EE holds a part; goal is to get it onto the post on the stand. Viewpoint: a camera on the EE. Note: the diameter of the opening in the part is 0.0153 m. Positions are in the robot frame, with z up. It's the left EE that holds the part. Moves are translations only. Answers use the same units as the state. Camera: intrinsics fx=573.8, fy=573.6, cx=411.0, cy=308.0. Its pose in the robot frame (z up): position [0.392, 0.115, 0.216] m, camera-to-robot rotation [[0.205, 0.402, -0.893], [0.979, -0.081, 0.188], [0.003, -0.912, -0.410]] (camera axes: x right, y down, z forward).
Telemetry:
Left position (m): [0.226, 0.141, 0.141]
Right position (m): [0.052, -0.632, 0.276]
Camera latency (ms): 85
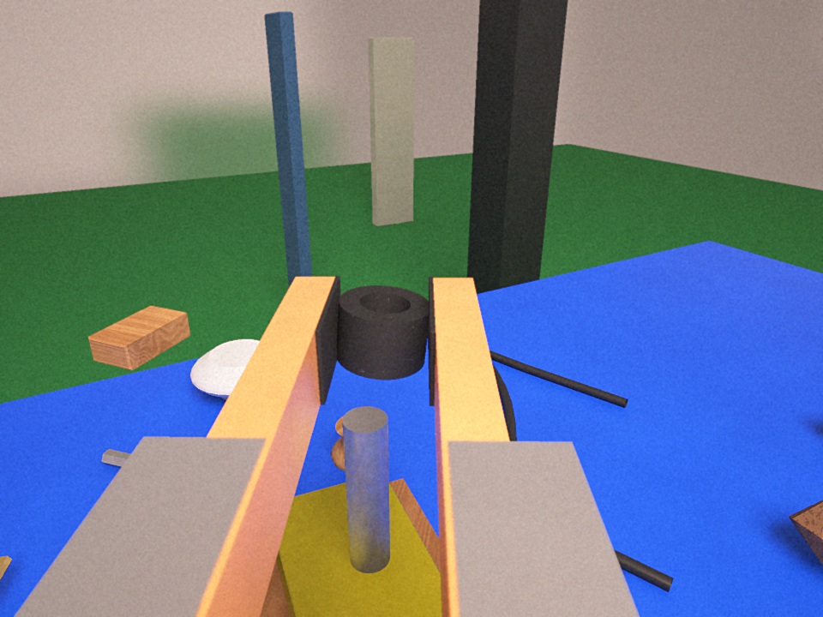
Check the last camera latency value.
85 ms
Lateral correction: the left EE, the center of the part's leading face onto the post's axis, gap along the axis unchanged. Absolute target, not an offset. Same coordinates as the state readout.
[0.233, 0.135, 0.141]
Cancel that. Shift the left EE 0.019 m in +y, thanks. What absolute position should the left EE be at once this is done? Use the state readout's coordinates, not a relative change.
[0.226, 0.160, 0.141]
